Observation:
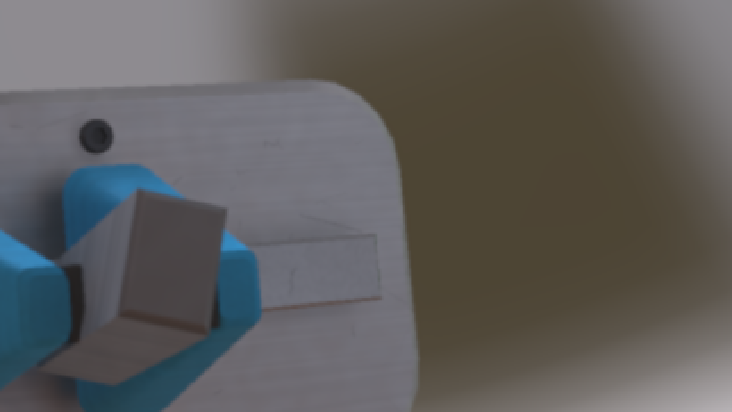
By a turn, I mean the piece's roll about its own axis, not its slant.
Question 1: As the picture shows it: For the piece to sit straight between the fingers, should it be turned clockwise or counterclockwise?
counterclockwise
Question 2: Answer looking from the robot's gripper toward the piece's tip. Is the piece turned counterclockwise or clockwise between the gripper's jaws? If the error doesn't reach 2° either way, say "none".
counterclockwise
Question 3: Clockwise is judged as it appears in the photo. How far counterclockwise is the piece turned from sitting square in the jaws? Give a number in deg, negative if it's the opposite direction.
-18
